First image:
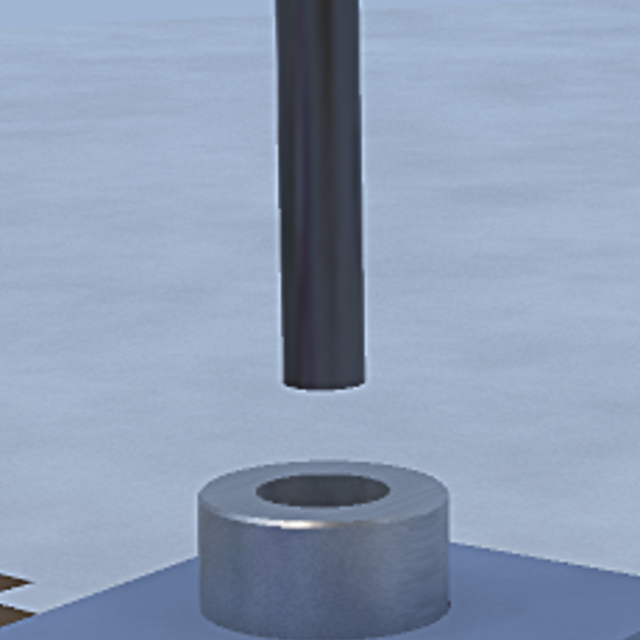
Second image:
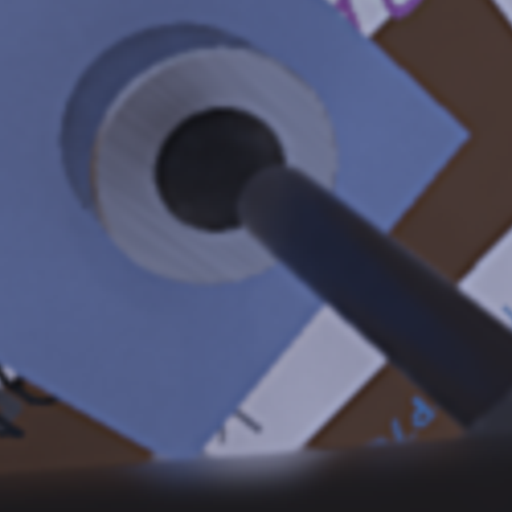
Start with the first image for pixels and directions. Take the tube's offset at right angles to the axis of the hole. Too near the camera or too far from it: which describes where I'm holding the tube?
Too far from it.
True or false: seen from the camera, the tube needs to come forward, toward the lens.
True
